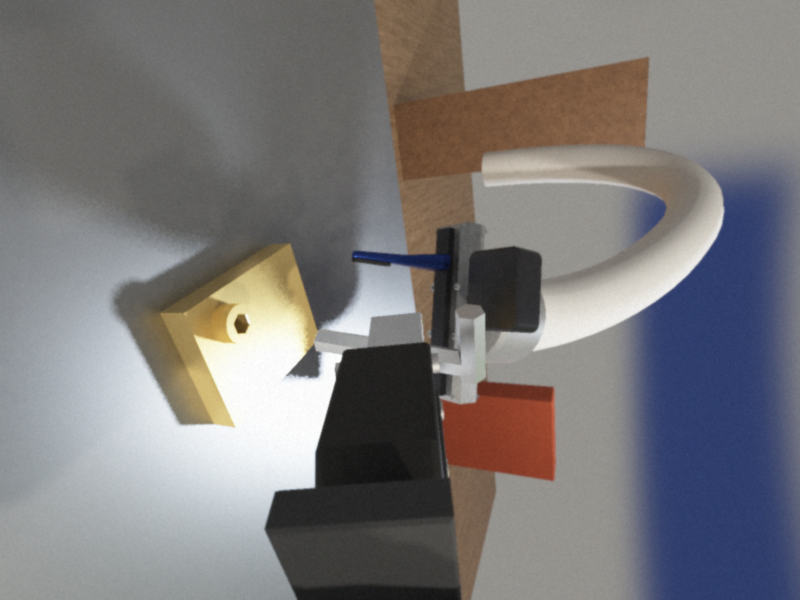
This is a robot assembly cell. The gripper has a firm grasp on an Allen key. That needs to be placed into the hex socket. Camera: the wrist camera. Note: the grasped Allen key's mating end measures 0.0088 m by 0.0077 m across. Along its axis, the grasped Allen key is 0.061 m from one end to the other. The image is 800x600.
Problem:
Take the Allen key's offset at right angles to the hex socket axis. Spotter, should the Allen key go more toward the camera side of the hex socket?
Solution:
No
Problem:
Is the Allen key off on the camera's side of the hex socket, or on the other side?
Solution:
the camera's side
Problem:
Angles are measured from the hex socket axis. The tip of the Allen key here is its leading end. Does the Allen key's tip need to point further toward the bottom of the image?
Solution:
Yes
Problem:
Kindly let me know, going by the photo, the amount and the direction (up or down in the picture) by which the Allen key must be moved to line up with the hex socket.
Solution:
Up, 5.0 mm
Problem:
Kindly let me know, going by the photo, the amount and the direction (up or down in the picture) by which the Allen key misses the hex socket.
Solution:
Down, 5.0 mm
